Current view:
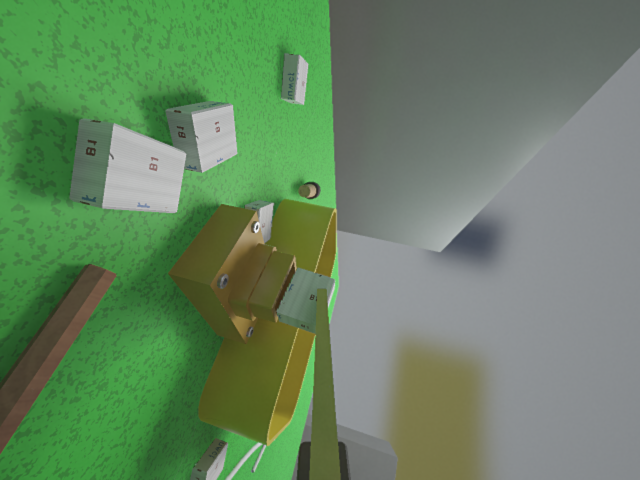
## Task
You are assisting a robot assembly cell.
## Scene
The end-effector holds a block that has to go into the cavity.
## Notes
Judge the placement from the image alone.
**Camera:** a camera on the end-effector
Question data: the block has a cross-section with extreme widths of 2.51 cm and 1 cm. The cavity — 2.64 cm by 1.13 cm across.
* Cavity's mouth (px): (285, 288)
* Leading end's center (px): (287, 293)
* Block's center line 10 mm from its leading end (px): (306, 299)
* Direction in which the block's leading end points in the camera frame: [-0.95, -0.26, 0.20]
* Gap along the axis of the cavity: 1.9 mm
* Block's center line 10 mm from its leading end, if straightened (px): (307, 298)
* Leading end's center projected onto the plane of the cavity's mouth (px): (283, 292)
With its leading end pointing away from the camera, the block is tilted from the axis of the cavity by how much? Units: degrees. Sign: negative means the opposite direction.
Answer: +0.3
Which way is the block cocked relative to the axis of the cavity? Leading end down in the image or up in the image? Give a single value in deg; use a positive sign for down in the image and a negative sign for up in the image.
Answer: -3.1
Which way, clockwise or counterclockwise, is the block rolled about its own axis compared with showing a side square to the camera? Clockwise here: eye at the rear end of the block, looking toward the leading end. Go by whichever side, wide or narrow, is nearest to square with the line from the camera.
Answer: Clockwise
